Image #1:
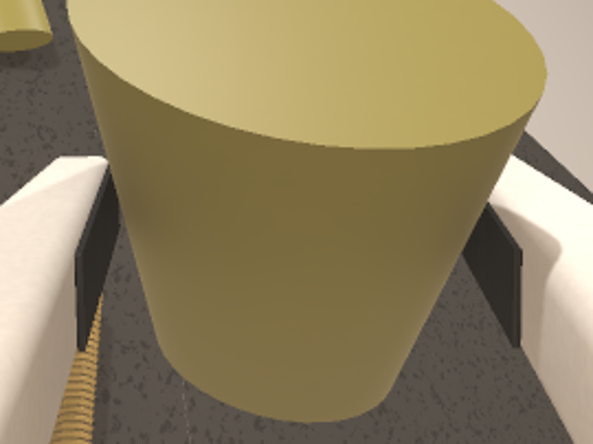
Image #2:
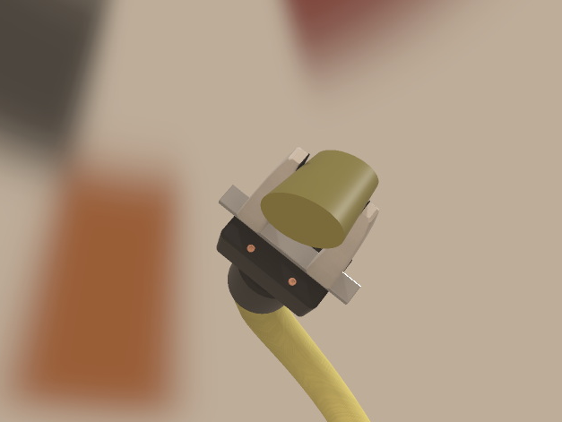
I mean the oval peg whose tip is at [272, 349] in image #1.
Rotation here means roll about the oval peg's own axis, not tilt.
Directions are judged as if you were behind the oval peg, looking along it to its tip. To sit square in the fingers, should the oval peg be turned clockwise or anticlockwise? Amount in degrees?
13.4° anticlockwise
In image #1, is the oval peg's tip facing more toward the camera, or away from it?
away
